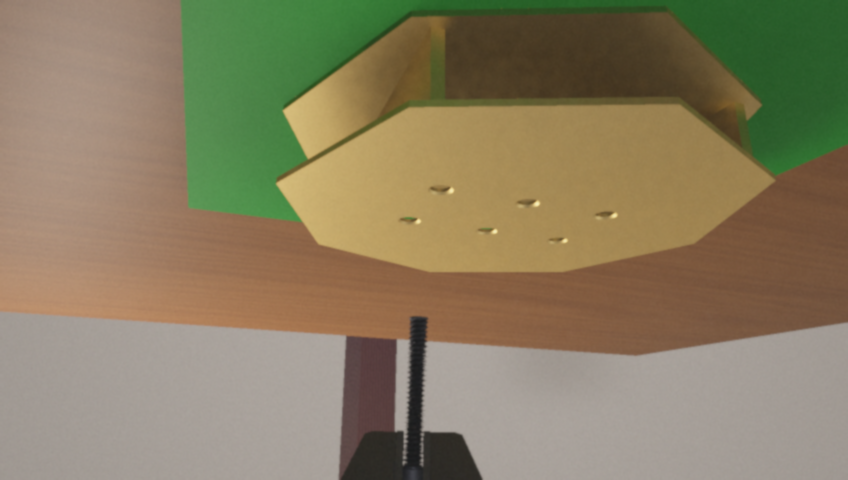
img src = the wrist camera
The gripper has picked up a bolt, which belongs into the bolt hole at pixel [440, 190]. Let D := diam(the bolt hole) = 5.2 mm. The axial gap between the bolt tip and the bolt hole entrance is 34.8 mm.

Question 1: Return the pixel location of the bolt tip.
[418, 317]
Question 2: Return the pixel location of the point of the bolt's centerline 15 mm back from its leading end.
[415, 394]
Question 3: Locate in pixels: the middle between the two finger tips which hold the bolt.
[413, 439]
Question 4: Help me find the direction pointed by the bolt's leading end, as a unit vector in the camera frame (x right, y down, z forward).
[0.04, -0.96, 0.27]
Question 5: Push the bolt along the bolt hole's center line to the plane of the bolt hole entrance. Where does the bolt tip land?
[421, 159]
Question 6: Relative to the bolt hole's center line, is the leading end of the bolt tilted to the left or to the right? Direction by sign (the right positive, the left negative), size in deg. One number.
+1.5
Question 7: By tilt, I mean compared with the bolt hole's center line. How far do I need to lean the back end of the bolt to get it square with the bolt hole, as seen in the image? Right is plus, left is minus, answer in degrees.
1.5°
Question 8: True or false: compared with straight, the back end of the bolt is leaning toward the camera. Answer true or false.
false
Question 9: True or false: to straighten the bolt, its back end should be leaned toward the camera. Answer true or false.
true
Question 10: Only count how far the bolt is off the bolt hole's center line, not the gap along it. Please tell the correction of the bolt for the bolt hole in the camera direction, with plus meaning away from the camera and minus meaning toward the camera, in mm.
+17 mm
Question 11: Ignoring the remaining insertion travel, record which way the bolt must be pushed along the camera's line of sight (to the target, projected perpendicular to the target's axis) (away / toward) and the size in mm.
Away, 17 mm
